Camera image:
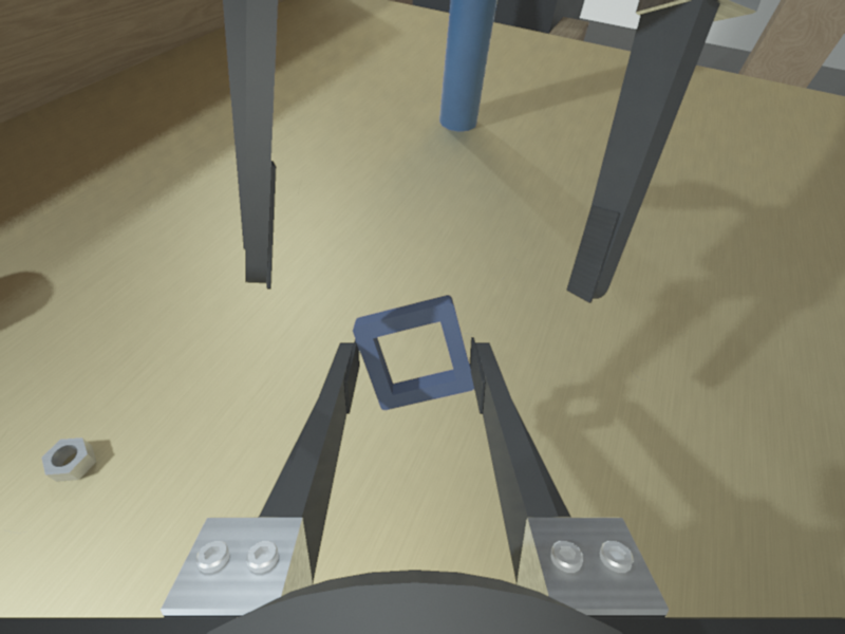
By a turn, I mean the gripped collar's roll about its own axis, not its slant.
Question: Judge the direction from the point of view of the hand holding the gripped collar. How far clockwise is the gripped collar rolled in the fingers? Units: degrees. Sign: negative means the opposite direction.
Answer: -15

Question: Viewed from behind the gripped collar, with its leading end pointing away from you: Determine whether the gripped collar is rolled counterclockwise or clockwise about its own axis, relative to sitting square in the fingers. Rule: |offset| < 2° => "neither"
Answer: counterclockwise

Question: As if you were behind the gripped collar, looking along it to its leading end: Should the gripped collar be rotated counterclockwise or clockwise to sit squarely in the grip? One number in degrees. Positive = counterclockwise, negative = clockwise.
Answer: -15

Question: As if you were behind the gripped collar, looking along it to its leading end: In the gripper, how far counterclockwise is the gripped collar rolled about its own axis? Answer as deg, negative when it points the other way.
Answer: 15
